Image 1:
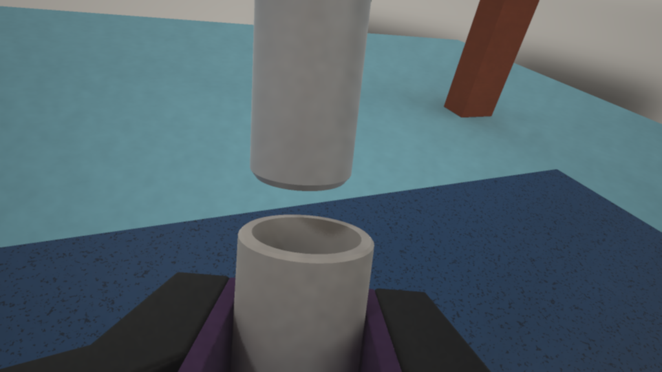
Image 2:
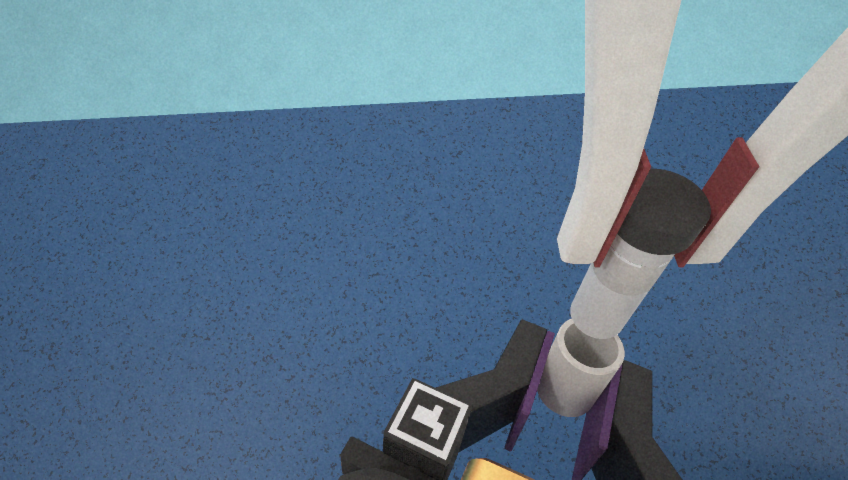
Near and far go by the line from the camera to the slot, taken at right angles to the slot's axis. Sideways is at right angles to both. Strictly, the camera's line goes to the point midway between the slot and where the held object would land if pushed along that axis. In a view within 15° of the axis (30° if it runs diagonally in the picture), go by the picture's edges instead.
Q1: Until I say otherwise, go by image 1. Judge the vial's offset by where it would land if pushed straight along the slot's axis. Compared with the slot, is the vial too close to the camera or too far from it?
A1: Too far
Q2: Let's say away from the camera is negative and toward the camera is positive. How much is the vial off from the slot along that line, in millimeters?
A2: -3.7 mm
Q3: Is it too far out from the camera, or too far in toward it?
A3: Too far out from the camera, 3.7 mm.
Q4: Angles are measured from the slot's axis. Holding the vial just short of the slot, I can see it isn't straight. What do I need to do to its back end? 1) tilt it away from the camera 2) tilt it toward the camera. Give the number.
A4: 1
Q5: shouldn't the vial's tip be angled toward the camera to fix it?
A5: yes
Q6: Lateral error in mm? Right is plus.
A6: -1.5 mm
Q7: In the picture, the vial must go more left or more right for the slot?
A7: More right
